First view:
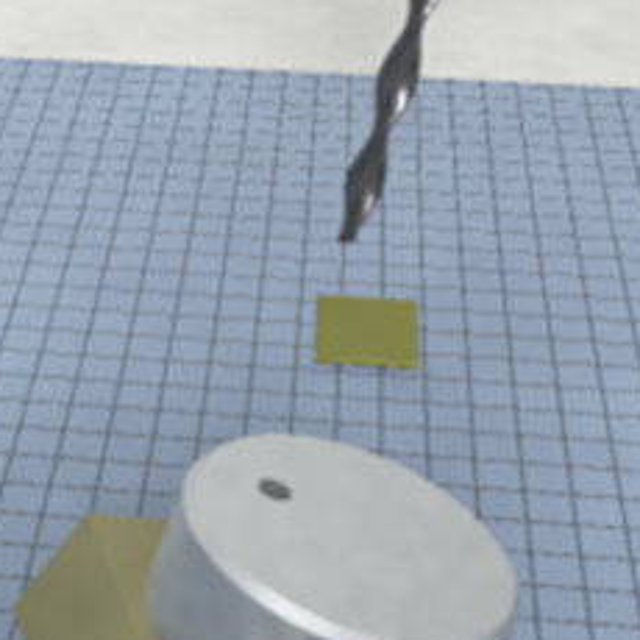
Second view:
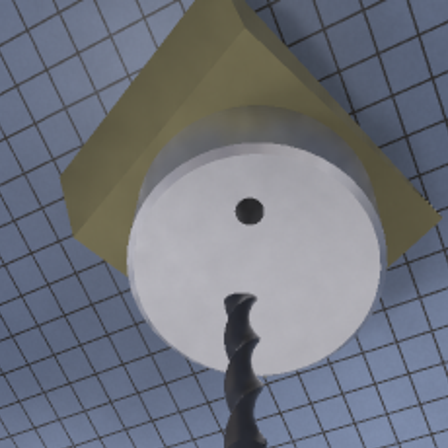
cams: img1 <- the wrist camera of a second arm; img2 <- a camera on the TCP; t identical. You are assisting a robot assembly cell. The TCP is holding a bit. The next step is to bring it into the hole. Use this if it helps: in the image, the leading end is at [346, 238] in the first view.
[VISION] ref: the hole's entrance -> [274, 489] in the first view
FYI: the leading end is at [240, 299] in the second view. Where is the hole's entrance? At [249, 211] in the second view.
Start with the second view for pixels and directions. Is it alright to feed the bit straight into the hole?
No. Tilt the bit's tail end 6 deg farther from the camera, pivoting on its leading end. Shift the bit 1.3 mm right and 3.9 mm farther from the camera. Then guide it straight in.
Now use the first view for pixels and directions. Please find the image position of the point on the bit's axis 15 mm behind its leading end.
[384, 120]
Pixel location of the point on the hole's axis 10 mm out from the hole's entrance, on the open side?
[299, 431]
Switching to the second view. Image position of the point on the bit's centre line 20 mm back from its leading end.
[243, 366]
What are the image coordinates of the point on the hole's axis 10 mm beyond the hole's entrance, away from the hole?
[249, 237]
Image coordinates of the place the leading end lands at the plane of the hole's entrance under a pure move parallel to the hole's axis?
[243, 191]
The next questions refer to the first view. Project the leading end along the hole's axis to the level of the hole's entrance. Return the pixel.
[247, 479]
